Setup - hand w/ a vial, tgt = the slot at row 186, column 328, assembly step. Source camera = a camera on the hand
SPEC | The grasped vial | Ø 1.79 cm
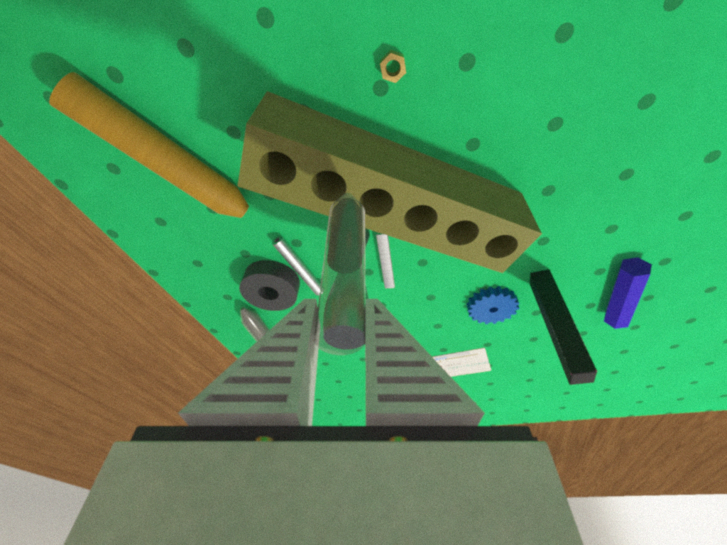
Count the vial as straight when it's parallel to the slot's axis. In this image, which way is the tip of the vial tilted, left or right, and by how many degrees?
Left, 2 degrees
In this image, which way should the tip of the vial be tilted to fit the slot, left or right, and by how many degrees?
Right, 2 degrees
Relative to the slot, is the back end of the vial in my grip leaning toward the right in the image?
Yes
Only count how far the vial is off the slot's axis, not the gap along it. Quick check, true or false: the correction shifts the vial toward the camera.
False
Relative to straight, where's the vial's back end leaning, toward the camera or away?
It's leaning toward the camera.
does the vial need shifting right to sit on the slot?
no
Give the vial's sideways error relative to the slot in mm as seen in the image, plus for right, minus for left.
+11.5 mm
